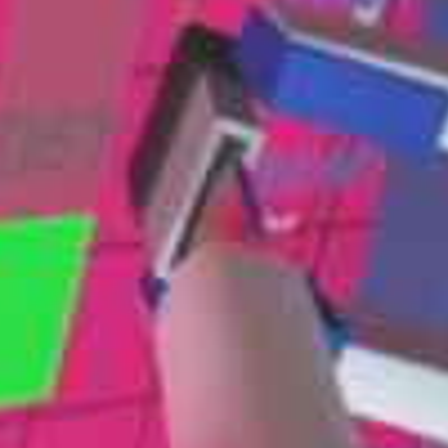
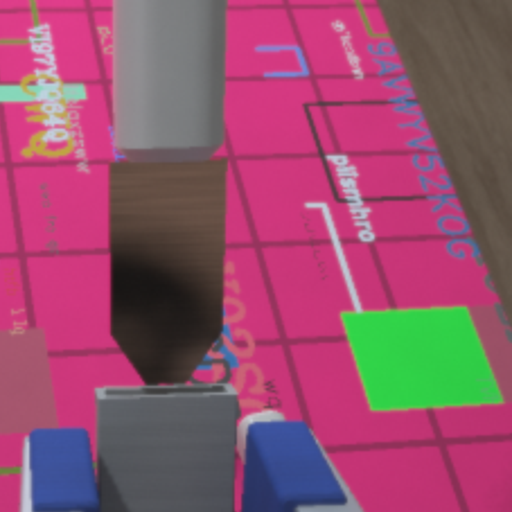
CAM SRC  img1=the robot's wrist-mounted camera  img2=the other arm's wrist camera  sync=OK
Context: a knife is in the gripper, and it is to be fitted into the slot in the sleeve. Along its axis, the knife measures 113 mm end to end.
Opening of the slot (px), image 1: [208, 205]
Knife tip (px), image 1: [207, 207]
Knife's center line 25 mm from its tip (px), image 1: [224, 282]
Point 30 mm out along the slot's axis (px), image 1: [232, 297]
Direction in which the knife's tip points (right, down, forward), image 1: [-0.02, -0.44, 0.90]
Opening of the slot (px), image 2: [165, 390]
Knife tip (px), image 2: [165, 384]
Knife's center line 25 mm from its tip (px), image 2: [167, 214]
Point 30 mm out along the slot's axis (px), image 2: [167, 186]
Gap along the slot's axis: 1 mm
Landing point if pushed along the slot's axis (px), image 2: [165, 390]
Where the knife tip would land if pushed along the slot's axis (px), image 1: [206, 204]
